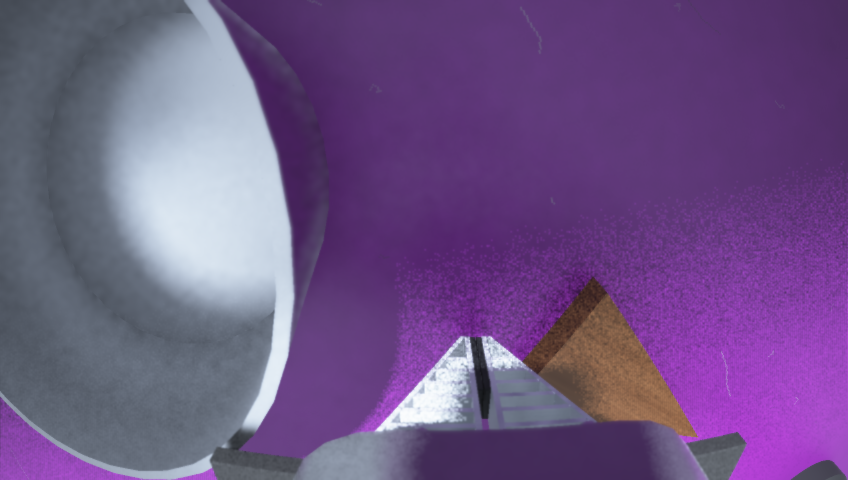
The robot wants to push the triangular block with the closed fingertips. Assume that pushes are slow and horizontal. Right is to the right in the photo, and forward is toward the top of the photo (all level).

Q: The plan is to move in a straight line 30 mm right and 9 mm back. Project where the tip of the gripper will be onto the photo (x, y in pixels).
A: [555, 369]

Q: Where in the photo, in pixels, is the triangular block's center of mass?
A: [608, 377]

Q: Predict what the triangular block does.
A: It slides along with almost no turn.

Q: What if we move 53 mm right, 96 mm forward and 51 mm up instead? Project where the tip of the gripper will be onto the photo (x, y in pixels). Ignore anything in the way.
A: [747, 62]

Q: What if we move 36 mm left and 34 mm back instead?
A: [376, 422]

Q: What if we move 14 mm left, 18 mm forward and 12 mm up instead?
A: [434, 320]
